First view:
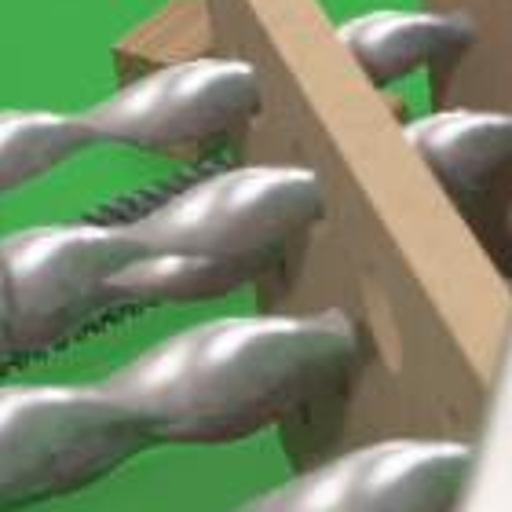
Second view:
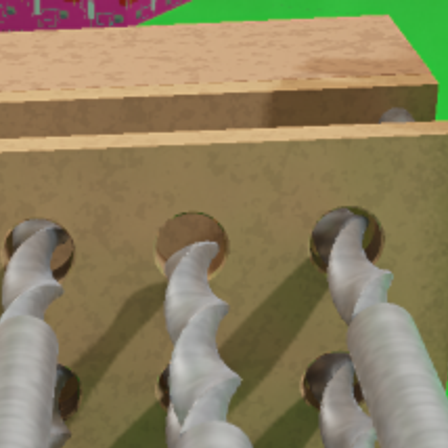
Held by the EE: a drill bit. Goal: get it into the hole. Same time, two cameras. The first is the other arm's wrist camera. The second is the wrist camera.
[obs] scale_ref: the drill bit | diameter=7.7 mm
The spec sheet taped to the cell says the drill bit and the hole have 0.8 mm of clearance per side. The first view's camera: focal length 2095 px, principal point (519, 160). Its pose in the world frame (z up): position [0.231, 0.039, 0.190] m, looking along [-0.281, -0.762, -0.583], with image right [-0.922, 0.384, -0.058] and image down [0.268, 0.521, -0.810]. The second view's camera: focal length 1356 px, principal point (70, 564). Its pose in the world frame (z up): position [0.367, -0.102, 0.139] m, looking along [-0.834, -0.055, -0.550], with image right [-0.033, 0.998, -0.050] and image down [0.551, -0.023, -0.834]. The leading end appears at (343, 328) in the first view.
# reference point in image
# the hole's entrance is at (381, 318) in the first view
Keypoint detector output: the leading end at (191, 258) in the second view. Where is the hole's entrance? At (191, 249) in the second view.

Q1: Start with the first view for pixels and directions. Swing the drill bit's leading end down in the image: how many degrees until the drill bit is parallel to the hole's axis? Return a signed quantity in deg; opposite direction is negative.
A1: 0.0
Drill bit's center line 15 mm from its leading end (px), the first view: (172, 381)
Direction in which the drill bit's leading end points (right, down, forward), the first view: [0.92, -0.27, 0.28]
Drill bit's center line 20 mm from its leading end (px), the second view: (198, 321)
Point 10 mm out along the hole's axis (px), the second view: (194, 277)
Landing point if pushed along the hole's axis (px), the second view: (190, 249)
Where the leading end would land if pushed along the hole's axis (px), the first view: (380, 317)
